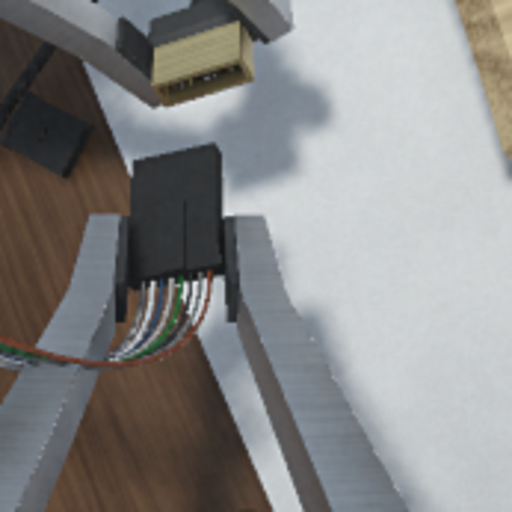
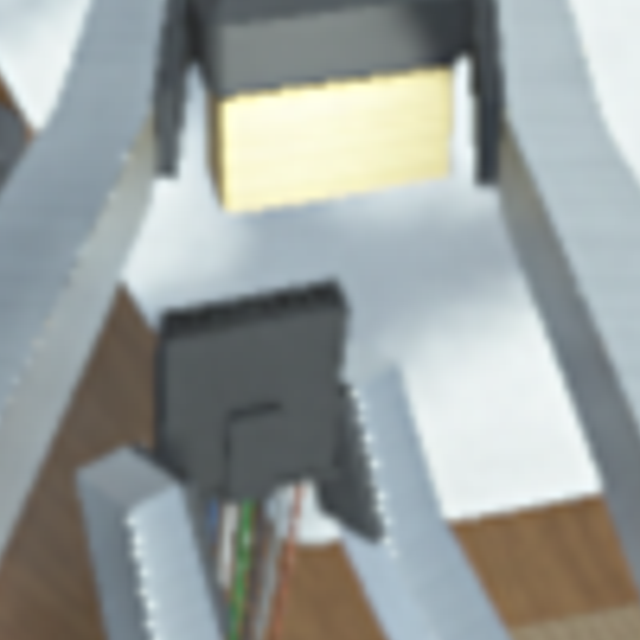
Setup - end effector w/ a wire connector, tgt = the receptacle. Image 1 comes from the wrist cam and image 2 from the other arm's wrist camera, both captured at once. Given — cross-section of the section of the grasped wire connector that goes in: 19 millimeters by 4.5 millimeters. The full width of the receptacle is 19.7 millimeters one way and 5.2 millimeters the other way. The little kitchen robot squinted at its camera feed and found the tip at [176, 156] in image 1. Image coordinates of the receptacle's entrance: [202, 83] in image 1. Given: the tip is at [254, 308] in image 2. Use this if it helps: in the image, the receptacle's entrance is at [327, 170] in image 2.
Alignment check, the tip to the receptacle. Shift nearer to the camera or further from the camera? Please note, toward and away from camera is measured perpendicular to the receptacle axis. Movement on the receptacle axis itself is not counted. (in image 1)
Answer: nearer
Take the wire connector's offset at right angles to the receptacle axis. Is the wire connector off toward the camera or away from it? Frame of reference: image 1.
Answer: away
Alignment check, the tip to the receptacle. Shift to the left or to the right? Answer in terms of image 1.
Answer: right
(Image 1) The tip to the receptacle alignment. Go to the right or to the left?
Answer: right
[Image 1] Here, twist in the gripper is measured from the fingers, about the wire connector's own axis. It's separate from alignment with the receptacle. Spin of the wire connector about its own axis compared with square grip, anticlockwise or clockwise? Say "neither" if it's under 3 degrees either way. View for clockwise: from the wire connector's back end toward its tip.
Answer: anticlockwise
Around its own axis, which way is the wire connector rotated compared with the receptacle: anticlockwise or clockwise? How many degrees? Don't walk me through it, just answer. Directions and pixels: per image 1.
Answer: clockwise, 4 degrees
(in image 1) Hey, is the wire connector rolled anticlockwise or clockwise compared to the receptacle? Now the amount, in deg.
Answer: clockwise, 4 degrees
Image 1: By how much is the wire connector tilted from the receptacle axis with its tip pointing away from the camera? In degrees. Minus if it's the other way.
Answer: -7
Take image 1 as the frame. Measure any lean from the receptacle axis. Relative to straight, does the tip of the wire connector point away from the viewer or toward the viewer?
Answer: toward
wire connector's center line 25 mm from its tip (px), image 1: [176, 257]
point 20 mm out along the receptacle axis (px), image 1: [202, 148]
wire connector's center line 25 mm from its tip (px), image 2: [242, 454]
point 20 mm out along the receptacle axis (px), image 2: [324, 322]
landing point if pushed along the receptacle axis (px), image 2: [253, 168]
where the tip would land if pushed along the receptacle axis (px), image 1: [178, 97]
